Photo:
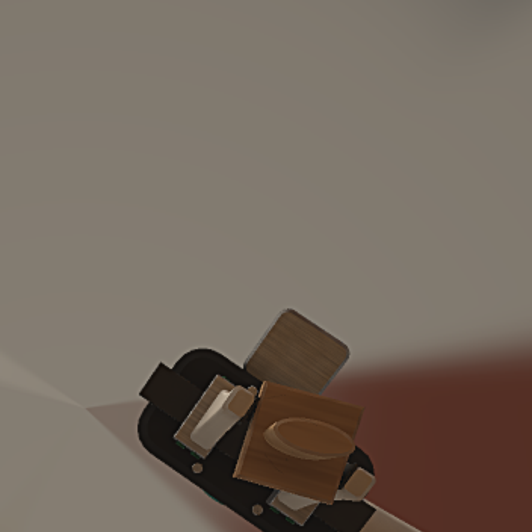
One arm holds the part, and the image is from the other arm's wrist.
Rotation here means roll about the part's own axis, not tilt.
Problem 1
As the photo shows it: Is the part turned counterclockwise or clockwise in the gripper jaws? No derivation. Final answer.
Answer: counterclockwise
